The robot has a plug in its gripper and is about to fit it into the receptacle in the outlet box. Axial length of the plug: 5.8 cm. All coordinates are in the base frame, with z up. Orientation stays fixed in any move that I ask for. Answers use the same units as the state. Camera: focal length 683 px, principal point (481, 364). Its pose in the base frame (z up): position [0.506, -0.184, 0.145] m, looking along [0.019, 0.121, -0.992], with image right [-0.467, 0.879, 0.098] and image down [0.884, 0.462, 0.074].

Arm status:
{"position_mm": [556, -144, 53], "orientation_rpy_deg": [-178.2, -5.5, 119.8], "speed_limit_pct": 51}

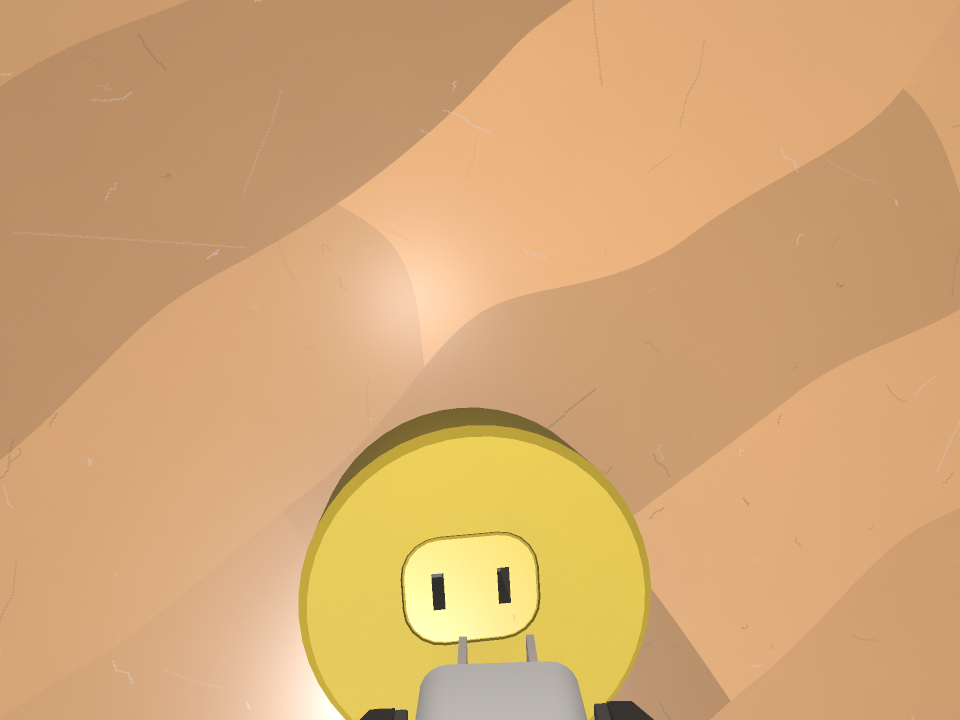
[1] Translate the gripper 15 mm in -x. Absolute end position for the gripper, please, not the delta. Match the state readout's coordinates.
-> [541, -144, 53]
